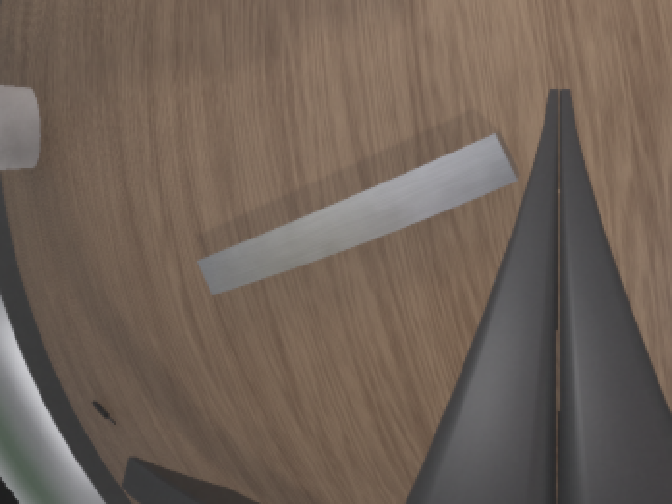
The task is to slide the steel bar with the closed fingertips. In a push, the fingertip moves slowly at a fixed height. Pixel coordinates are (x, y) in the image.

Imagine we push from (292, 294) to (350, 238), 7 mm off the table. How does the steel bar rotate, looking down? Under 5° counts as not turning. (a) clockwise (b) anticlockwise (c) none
c
